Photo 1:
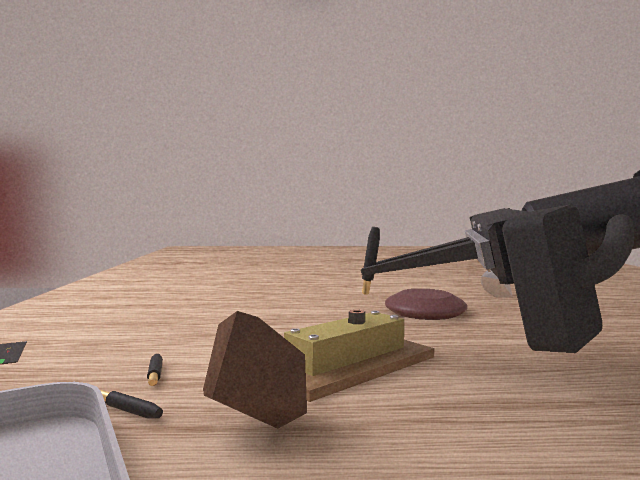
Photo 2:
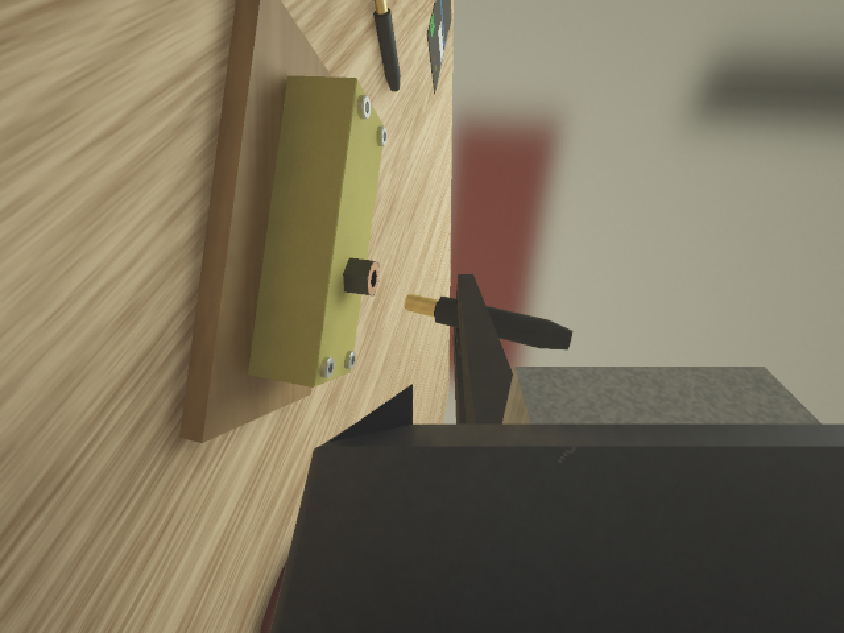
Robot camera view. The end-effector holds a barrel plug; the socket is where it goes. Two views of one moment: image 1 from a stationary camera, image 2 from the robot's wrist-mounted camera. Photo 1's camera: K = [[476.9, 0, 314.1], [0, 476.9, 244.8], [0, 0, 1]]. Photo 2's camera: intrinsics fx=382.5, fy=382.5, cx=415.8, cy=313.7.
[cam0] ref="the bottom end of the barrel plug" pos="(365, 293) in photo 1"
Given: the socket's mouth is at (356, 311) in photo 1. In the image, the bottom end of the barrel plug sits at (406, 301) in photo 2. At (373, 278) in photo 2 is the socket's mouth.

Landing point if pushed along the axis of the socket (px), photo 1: (365, 310)
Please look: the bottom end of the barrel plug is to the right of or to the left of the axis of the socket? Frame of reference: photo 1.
Right
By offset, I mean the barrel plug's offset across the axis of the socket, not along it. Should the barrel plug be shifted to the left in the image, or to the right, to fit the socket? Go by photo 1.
It should be shifted to the left.
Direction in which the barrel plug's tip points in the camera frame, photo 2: [-0.93, -0.23, 0.30]
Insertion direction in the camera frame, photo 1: [0.00, 0.99, 0.10]
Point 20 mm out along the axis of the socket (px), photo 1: (357, 284)
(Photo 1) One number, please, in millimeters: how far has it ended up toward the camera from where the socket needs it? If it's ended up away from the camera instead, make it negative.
-2.3 mm
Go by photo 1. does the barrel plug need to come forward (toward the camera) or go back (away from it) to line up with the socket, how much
forward, 2.3 mm
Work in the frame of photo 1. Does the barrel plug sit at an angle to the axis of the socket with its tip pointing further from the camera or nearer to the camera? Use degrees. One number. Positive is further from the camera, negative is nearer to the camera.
1
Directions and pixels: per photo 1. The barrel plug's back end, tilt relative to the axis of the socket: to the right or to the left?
Right
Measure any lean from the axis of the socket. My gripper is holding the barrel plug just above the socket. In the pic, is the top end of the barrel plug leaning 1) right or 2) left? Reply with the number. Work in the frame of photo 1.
1
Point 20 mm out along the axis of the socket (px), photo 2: (433, 287)
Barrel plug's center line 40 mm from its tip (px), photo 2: (535, 332)
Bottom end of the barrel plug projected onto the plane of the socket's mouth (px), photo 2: (368, 296)
